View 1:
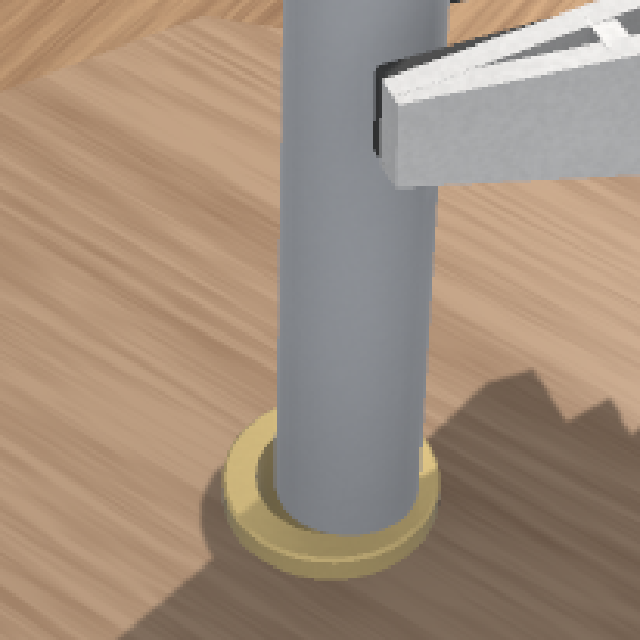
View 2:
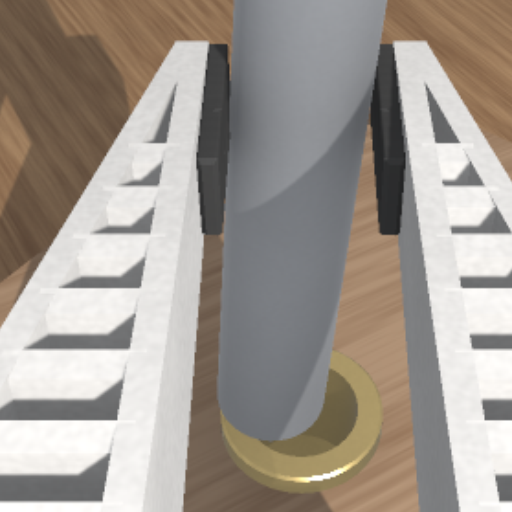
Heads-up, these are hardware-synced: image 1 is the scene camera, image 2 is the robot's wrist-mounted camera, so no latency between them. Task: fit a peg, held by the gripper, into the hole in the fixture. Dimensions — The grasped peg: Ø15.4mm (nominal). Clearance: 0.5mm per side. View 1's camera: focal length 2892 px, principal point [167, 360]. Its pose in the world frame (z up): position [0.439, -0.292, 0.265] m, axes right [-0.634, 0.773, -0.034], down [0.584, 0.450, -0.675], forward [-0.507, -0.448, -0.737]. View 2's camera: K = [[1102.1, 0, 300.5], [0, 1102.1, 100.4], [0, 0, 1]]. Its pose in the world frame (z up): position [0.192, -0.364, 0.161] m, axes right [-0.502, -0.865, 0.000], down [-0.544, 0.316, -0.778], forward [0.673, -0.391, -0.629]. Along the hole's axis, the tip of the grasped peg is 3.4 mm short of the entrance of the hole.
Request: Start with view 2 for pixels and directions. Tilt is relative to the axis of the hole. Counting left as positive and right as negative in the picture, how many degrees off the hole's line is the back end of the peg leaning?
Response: -4.2°
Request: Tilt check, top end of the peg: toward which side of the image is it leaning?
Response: Right
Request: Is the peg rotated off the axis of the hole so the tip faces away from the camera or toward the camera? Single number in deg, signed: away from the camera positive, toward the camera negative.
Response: 2.9
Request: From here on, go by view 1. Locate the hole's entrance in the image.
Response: [330, 475]
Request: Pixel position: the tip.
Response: [346, 484]
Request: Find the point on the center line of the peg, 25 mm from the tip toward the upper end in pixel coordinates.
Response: [353, 308]
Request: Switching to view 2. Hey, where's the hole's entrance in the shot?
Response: [301, 407]
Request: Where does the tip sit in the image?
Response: [270, 392]
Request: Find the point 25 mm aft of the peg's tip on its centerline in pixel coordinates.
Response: [281, 282]
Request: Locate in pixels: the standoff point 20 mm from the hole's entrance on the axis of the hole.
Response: [301, 317]
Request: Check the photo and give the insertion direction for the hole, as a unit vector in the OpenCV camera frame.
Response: [0.00, 0.78, 0.63]
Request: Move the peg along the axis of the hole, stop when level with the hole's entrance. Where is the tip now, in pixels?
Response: [271, 407]
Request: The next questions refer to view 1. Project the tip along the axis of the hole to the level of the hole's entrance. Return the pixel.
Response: [346, 504]
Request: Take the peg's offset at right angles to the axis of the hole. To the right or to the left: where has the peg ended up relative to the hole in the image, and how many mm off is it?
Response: To the right, 1.8 mm
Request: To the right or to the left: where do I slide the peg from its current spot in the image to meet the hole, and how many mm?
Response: To the left, 1.8 mm
